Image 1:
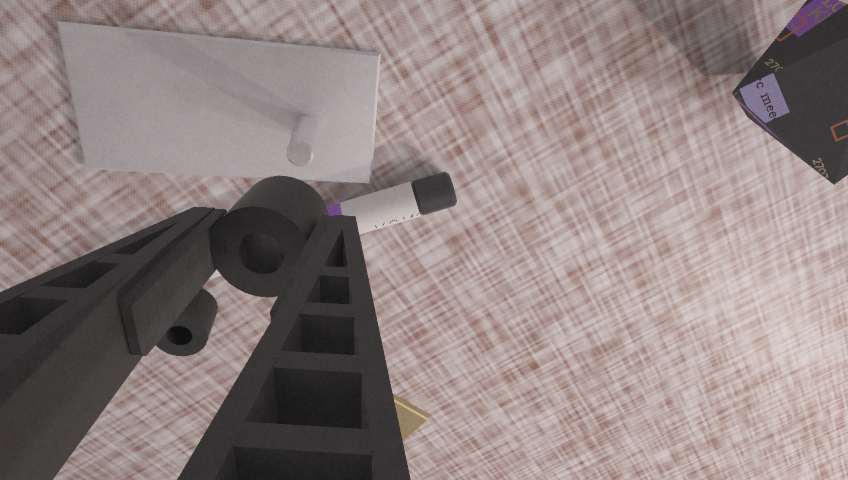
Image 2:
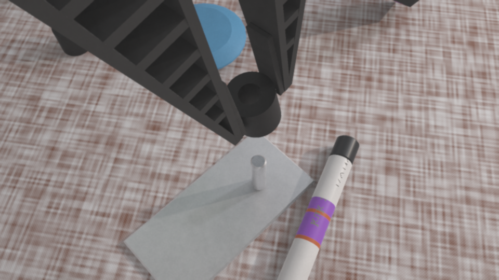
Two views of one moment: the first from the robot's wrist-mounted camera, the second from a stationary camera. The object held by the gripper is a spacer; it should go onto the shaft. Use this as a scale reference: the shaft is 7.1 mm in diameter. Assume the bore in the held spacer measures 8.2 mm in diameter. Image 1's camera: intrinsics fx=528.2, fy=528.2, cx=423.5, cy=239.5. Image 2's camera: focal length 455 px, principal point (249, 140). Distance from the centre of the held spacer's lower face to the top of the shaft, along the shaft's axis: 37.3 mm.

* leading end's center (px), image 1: (286, 216)
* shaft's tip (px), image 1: (299, 154)
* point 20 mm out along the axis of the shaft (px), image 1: (293, 184)
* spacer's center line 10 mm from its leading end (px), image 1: (271, 237)
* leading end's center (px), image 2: (257, 116)
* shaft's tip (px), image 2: (258, 161)
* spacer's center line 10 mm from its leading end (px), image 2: (252, 103)
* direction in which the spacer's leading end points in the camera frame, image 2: [0.18, 0.41, 0.90]
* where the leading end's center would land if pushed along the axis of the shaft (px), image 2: (258, 161)
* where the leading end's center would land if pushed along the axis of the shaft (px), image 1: (299, 154)
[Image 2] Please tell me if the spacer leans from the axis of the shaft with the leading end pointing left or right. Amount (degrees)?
9° right
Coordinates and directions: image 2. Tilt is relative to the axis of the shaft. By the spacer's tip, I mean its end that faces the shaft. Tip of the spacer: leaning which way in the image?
Right
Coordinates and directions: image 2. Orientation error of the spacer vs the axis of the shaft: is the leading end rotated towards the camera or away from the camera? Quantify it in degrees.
5° away
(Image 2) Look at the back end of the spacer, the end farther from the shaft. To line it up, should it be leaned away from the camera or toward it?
Away
